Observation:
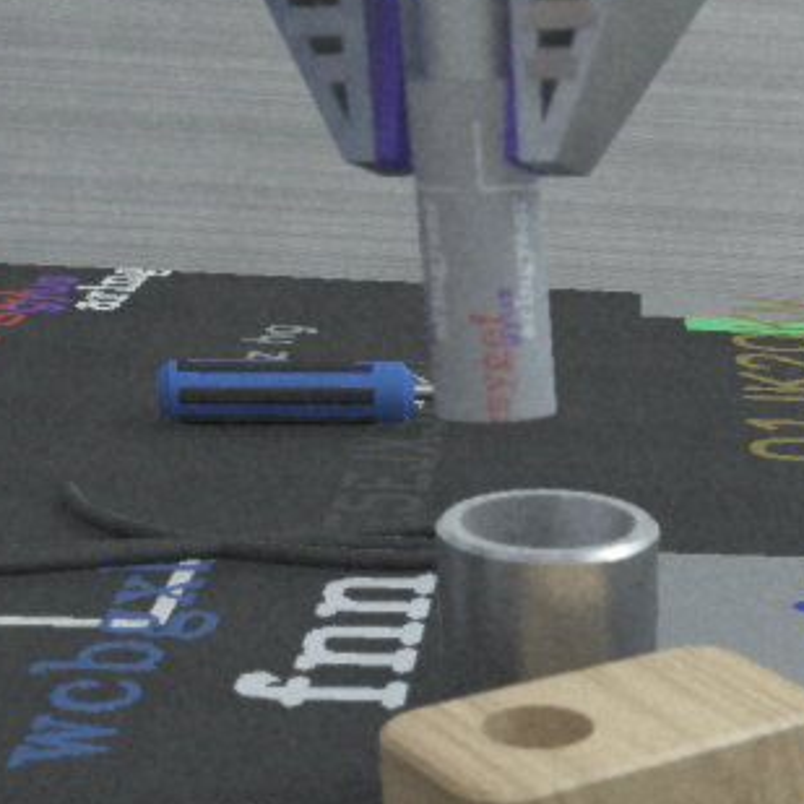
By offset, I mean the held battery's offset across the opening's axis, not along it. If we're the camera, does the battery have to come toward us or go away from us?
away from us
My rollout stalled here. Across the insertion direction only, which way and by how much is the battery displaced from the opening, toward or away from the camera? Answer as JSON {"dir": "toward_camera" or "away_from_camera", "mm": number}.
{"dir": "toward_camera", "mm": 2.5}
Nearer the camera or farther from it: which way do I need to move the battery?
Farther from it.
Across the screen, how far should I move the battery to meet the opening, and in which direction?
4.5 mm to the right
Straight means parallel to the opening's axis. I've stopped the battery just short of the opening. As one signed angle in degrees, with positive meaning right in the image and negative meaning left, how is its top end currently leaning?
-3°
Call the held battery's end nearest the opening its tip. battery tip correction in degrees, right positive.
-3
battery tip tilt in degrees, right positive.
3
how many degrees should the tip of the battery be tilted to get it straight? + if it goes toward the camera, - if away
-8°
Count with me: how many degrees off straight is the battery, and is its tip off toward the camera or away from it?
8 degrees, toward the camera.
